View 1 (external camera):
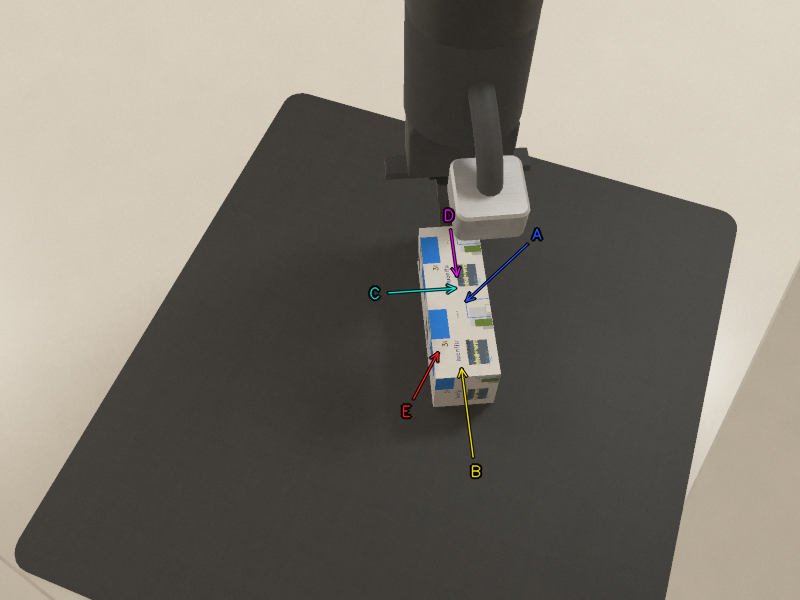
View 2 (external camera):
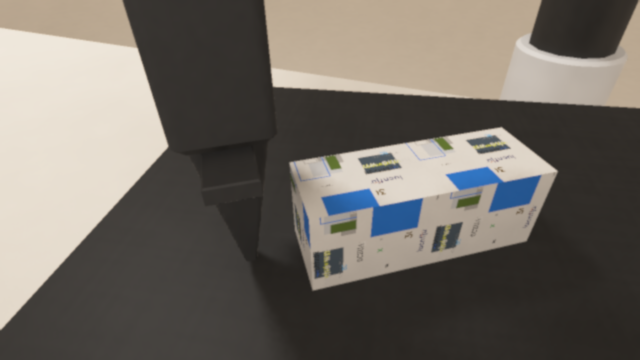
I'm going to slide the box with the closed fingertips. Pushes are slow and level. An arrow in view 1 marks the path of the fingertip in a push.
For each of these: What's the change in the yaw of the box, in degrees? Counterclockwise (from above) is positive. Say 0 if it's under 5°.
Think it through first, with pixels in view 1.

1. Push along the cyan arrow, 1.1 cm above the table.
Center of mass: (455, 314)
Path: (388, 292) to (455, 288)
Looking along the push, its line passes 2.5 cm left of the center of mass.
Pushing on the left turns it clockwise.
Answer: -29
